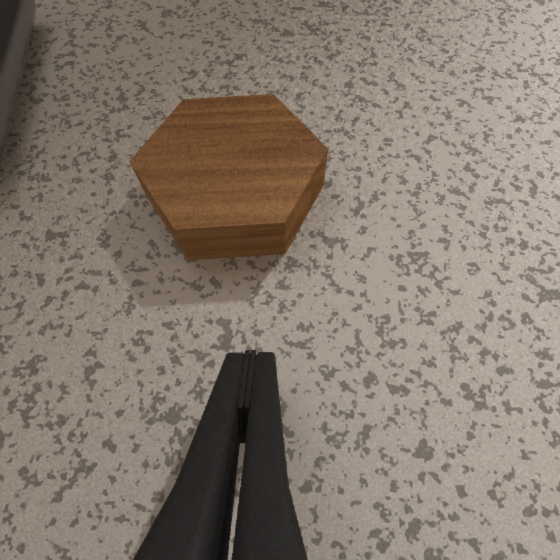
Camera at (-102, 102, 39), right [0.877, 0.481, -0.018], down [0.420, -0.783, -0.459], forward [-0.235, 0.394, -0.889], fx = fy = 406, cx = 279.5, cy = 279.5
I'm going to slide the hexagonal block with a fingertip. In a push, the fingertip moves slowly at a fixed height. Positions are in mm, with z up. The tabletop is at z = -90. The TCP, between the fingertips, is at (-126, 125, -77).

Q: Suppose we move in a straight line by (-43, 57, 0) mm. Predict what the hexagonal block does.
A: It slides along with almost no turn.

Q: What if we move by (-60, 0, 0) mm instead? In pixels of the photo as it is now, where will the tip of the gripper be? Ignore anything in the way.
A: (92, 279)

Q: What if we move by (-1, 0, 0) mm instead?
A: (249, 365)

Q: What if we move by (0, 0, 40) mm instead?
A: (235, 313)
